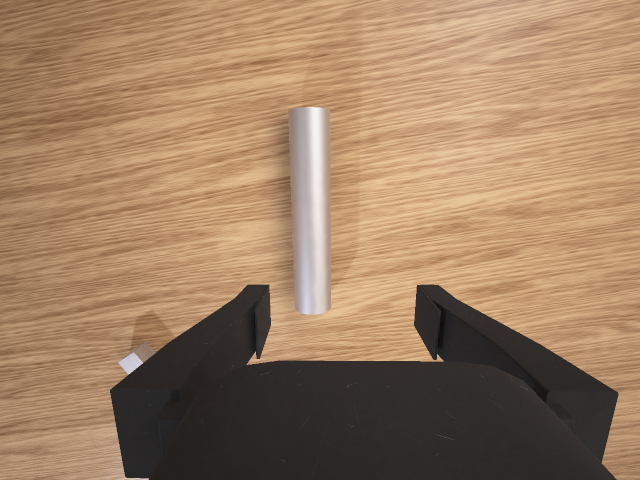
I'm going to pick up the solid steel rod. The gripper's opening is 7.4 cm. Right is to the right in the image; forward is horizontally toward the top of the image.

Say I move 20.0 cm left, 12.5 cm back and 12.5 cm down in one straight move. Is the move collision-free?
Yes
